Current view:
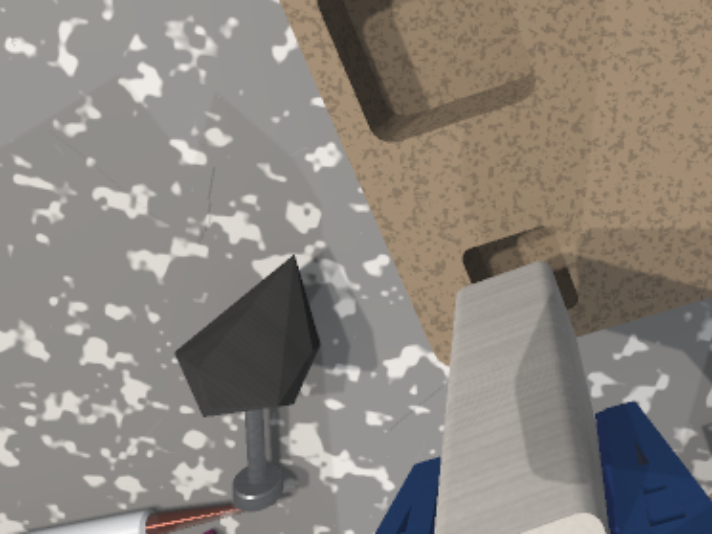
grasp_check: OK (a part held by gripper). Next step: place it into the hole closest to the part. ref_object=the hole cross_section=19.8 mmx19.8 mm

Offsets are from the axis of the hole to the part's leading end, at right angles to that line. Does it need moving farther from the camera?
No.

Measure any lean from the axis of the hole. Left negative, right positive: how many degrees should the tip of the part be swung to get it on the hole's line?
3°

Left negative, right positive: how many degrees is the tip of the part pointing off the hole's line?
-3°

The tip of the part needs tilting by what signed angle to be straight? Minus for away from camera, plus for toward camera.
+6°
